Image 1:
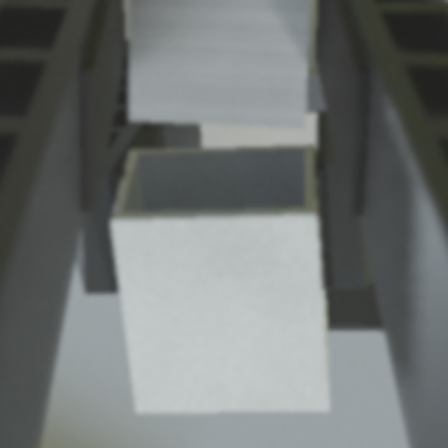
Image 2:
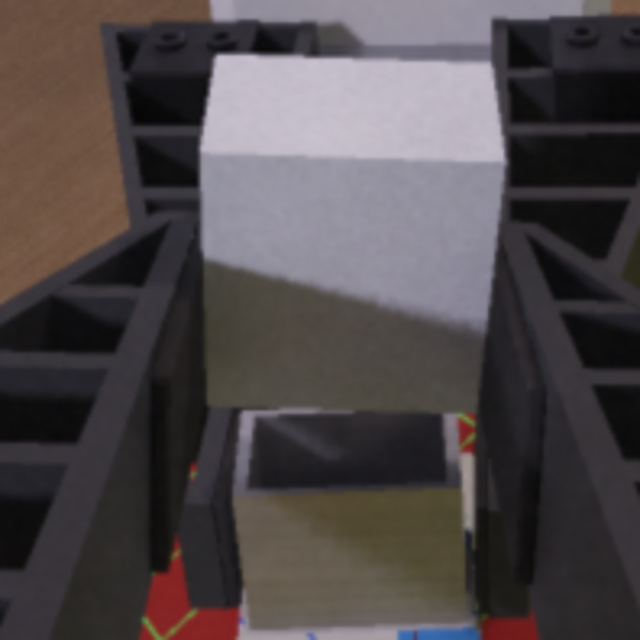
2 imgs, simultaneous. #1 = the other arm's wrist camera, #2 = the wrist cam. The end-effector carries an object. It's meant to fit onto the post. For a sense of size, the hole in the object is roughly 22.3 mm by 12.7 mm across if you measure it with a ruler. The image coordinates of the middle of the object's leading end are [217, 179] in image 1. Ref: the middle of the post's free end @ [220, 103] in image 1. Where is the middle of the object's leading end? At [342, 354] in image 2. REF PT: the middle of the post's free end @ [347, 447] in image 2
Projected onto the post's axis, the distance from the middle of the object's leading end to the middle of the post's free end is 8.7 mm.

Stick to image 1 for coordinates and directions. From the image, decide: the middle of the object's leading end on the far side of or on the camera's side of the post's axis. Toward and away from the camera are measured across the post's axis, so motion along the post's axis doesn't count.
camera's side
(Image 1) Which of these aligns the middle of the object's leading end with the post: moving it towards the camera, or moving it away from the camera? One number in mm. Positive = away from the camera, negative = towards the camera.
3.3
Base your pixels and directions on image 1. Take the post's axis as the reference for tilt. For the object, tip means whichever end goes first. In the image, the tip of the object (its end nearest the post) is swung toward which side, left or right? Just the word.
left
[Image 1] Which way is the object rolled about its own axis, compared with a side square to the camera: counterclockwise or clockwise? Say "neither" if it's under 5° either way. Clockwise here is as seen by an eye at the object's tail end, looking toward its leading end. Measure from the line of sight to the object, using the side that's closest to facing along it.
counterclockwise
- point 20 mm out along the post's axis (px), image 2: [334, 278]
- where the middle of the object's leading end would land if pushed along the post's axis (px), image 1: [218, 114]
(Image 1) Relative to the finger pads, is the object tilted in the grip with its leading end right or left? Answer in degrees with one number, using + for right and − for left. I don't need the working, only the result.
0
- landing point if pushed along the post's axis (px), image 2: [348, 424]
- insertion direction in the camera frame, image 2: [0.06, 0.88, 0.46]
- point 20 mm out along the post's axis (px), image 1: [217, 245]
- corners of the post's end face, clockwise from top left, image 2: [241, 411], [455, 402], [462, 487], [232, 496]
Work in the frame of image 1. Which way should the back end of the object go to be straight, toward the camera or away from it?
Toward the camera, by 5°.
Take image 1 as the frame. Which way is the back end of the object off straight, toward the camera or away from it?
Away from the camera, by 5°.
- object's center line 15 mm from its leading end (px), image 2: [348, 232]
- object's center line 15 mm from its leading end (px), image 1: [226, 279]
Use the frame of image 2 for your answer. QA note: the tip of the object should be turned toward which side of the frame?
Right
